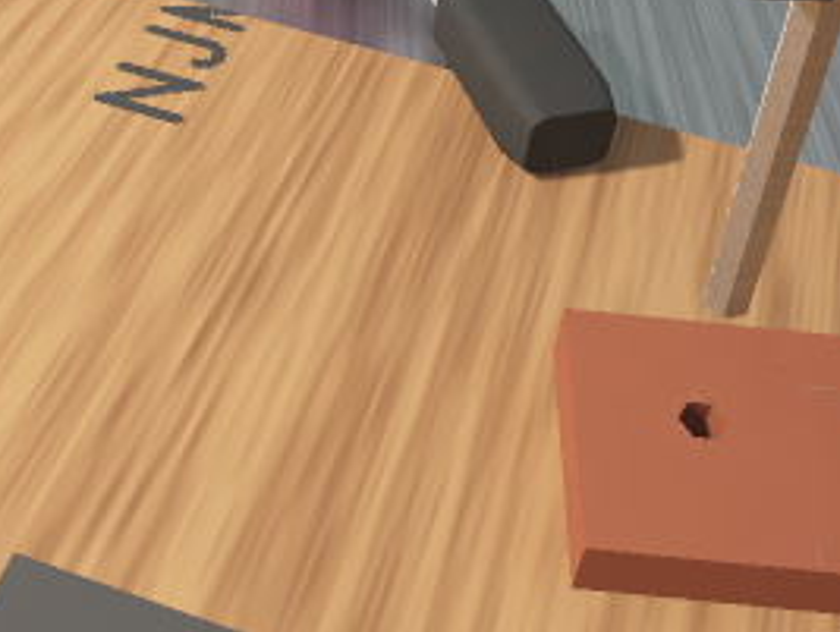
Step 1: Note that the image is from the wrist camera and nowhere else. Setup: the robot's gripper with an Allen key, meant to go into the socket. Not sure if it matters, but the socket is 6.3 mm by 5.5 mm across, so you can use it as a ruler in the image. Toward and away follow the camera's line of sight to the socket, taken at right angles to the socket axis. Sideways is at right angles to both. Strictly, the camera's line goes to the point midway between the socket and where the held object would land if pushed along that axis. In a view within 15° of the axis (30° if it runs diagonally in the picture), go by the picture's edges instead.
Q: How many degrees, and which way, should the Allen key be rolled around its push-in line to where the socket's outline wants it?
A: 14° clockwise.
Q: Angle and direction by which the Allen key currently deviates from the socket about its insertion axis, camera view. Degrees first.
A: 14° counterclockwise
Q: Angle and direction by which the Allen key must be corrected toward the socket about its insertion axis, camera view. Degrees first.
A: 14° clockwise
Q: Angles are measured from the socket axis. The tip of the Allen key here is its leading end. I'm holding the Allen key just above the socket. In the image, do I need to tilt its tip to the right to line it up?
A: No
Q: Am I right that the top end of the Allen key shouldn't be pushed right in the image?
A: No
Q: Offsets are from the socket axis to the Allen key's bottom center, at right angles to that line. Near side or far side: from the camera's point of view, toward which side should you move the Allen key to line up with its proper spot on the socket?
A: Far side
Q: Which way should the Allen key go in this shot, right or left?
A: It should go right.
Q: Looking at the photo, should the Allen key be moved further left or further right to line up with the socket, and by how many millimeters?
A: Further right, 2.4 mm
